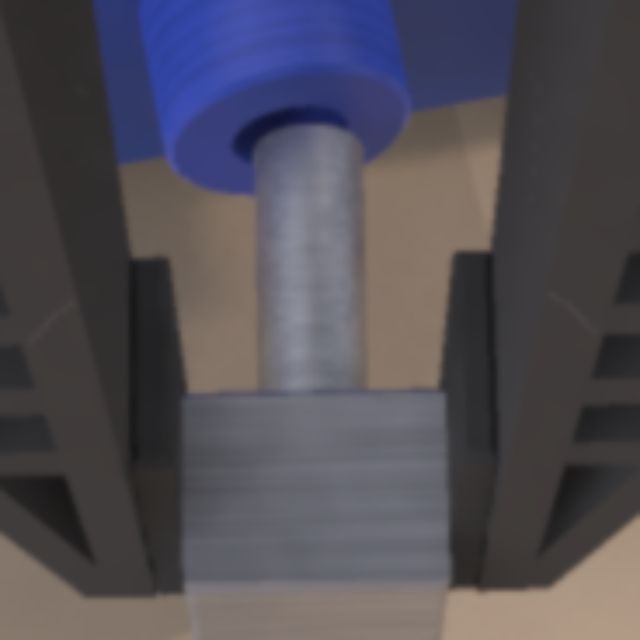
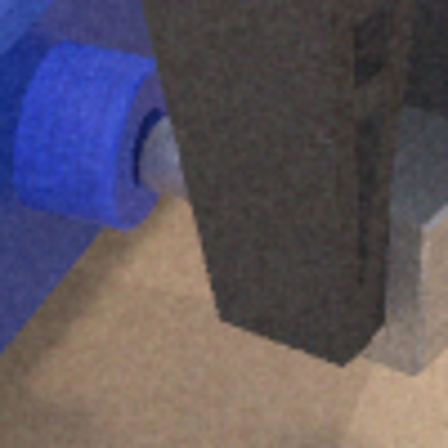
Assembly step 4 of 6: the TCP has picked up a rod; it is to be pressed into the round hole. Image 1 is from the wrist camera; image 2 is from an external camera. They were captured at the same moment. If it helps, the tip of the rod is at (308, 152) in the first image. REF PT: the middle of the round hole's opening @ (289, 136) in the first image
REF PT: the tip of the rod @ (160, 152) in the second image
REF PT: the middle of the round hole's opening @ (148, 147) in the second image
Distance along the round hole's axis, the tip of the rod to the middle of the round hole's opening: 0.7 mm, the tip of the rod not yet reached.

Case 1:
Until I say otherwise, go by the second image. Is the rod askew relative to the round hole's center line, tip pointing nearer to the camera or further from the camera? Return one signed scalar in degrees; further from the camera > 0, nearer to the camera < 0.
8
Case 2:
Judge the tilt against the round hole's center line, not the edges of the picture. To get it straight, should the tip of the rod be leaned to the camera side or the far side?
Lean it 8° to the camera side.
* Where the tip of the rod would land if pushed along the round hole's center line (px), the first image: (306, 141)
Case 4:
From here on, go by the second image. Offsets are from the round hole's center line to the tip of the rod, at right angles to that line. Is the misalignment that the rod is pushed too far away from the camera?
Yes
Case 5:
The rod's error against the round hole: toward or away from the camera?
Away
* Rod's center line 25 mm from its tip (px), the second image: (409, 239)
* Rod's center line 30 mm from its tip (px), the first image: (317, 619)
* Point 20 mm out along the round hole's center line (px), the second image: (363, 197)
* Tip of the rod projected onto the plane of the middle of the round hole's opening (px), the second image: (152, 150)
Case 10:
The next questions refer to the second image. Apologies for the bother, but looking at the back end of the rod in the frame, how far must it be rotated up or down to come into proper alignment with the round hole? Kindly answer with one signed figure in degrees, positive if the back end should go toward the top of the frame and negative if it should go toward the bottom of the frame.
+5°
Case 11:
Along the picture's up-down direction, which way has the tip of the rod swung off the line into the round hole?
Upward
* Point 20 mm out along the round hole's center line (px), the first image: (352, 441)
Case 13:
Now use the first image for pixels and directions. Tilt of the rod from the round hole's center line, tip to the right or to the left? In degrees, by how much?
Right, 10°
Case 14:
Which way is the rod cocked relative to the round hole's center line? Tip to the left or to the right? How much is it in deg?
Right, 10°
